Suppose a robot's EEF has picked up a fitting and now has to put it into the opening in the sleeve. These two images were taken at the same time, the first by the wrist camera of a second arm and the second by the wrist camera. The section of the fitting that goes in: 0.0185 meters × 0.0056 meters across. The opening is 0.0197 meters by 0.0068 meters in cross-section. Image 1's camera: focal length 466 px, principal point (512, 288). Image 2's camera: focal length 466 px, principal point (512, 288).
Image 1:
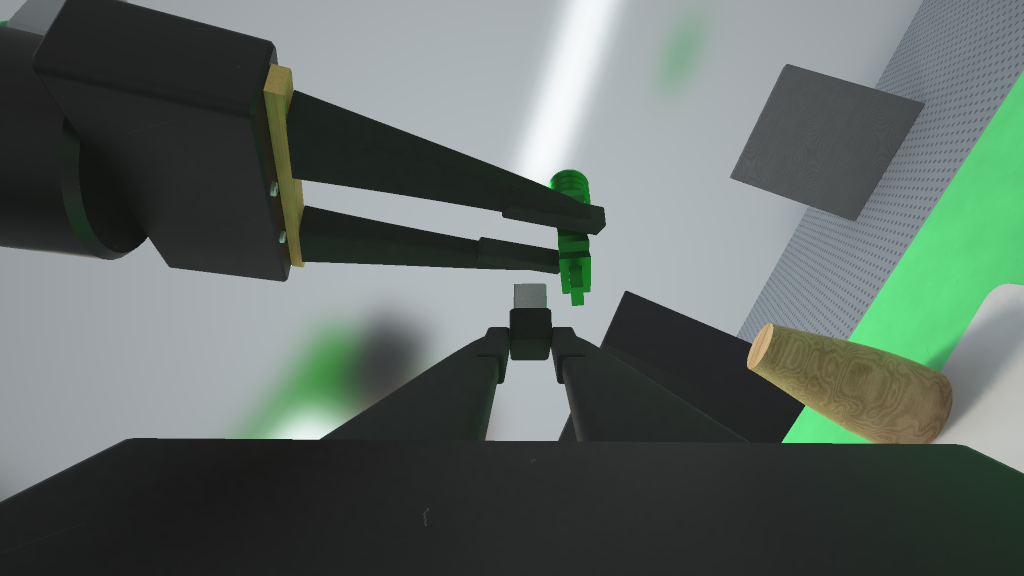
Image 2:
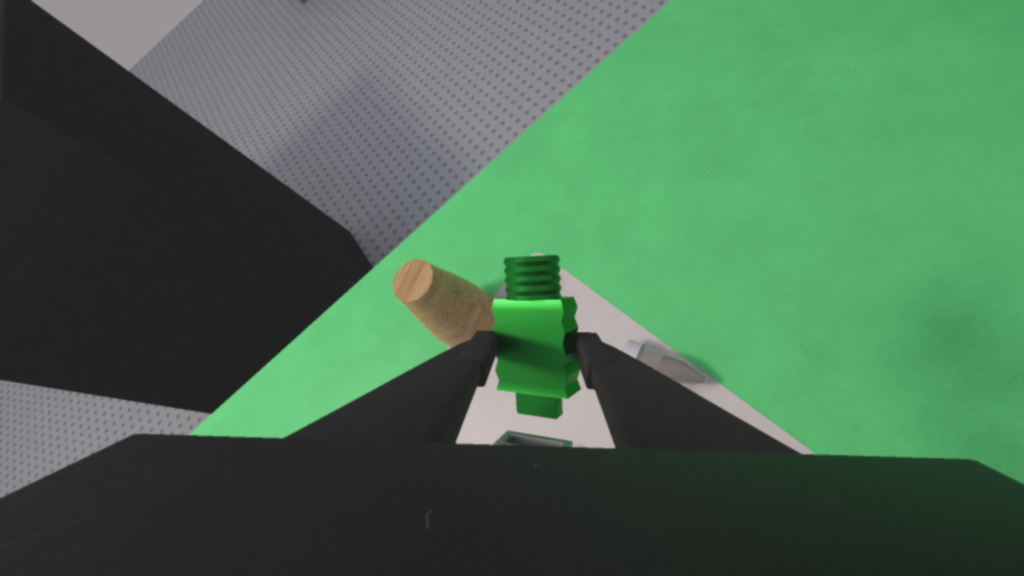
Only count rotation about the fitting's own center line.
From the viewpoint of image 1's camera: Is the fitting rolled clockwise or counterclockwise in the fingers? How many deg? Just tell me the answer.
counterclockwise, 28°
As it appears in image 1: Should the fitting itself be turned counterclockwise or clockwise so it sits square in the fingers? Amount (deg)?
clockwise, 28°
